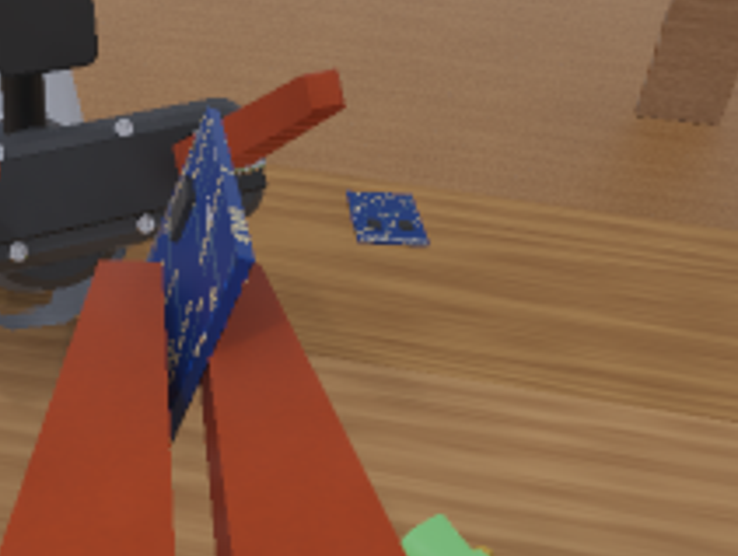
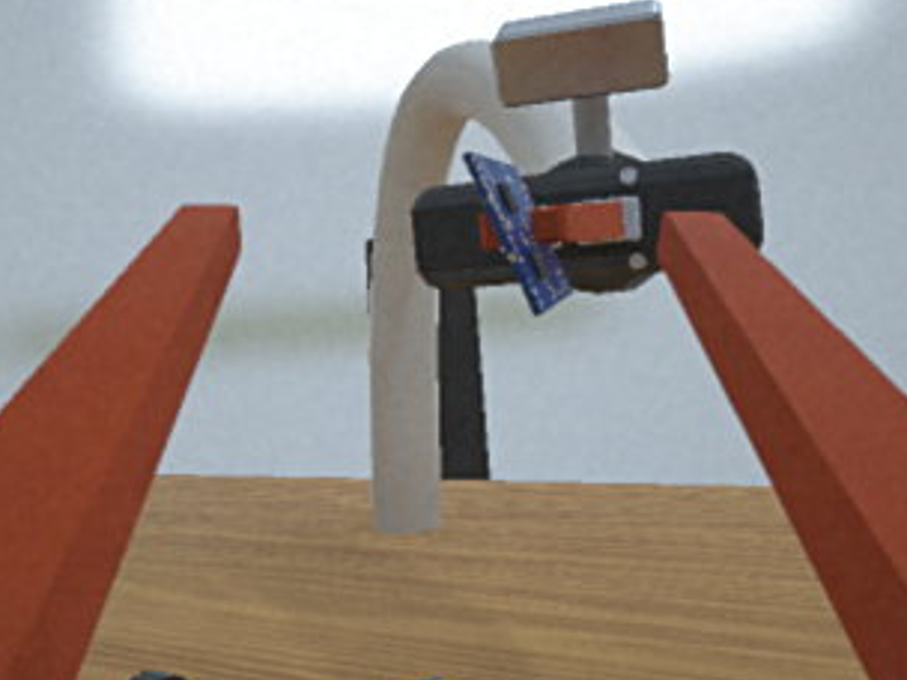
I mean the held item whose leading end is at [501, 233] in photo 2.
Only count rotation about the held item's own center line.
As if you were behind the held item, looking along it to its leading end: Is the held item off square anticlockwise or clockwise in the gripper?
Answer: clockwise
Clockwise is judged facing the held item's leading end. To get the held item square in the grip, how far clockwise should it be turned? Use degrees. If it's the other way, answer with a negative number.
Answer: 18.8
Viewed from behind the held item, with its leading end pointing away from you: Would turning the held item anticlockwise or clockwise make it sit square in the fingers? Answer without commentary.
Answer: anticlockwise
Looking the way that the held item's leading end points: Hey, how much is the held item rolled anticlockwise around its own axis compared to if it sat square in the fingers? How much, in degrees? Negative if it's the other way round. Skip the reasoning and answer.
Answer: -18.8
